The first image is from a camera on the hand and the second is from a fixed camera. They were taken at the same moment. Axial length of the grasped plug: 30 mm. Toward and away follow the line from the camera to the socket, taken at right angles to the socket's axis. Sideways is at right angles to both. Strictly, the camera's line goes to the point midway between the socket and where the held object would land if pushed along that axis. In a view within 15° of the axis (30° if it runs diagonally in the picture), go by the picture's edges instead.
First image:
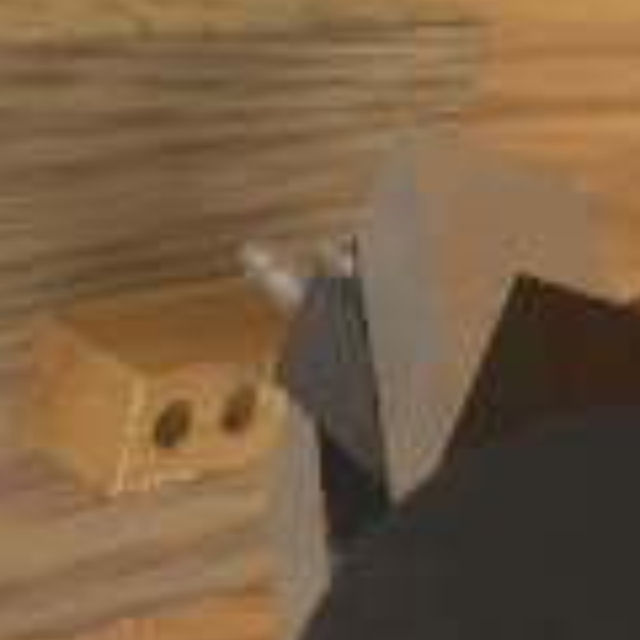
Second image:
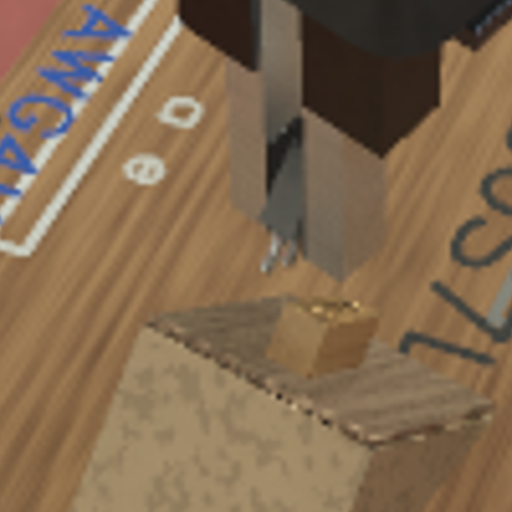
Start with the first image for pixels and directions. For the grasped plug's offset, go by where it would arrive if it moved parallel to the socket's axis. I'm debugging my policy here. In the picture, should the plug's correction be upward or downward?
Downward
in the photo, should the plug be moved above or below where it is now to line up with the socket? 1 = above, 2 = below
2
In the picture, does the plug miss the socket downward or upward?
It misses upward in the picture.
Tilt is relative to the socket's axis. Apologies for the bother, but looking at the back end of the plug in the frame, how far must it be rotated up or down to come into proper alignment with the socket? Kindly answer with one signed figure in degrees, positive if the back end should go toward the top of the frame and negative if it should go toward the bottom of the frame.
+10°
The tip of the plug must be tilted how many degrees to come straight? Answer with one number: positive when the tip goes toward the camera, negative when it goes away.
+5°
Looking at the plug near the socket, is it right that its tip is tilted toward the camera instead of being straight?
No
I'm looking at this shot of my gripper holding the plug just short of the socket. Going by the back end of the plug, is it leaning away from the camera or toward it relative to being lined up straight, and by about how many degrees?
Toward the camera, 5°
